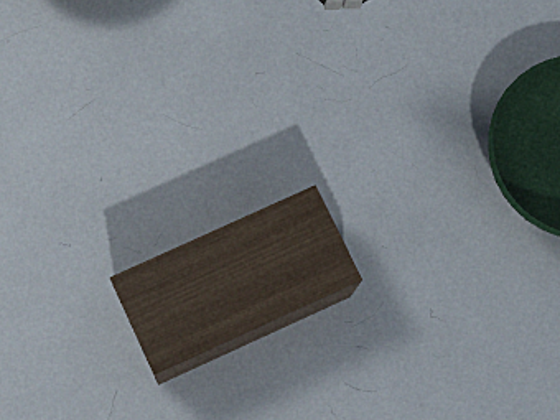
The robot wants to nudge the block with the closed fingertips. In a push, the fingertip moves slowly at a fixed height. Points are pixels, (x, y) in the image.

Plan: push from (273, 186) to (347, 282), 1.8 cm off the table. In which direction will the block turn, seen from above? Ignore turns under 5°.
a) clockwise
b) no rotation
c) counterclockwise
a
